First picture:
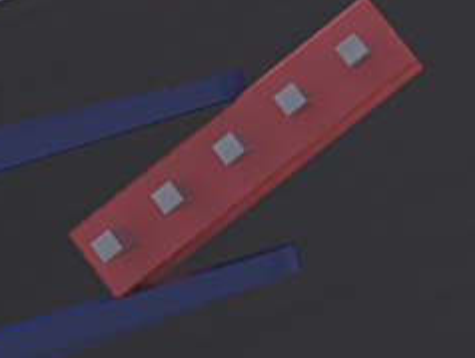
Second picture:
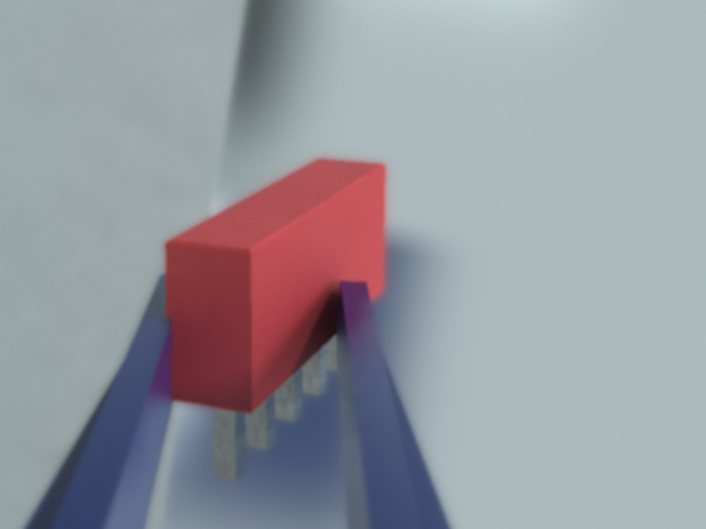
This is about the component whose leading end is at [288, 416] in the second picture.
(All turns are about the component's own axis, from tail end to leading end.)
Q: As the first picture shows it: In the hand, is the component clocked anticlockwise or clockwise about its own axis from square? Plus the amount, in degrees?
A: anticlockwise, 21 degrees

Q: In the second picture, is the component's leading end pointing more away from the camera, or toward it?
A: away
